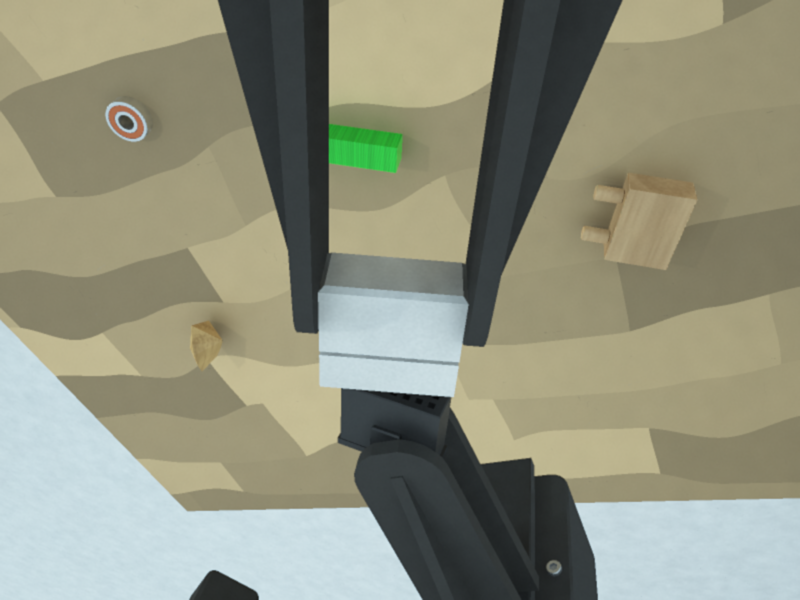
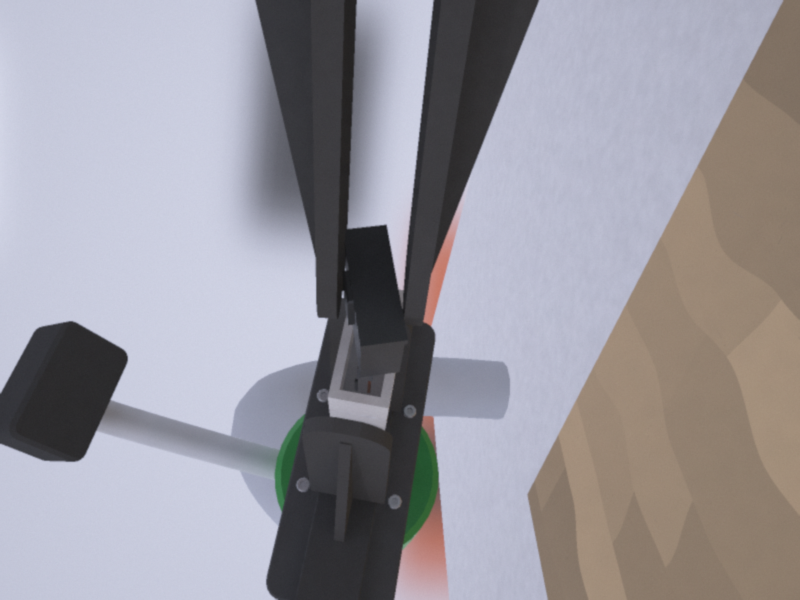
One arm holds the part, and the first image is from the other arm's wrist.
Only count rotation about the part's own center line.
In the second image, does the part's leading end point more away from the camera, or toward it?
away

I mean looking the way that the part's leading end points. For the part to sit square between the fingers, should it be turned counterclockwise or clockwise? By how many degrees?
clockwise, 13 deg

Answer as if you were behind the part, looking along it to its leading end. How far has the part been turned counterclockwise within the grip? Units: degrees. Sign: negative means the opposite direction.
13

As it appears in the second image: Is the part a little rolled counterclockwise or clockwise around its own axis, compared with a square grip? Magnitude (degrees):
counterclockwise, 13 deg
